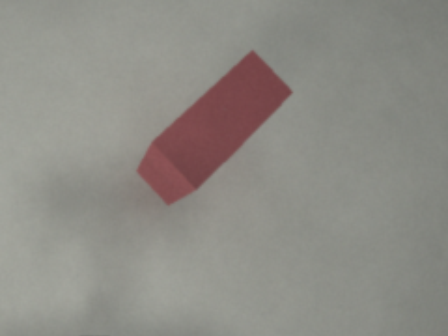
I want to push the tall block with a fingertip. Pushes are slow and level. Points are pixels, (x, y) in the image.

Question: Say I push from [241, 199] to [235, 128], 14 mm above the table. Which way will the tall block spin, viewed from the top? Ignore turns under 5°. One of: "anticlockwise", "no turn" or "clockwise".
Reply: anticlockwise
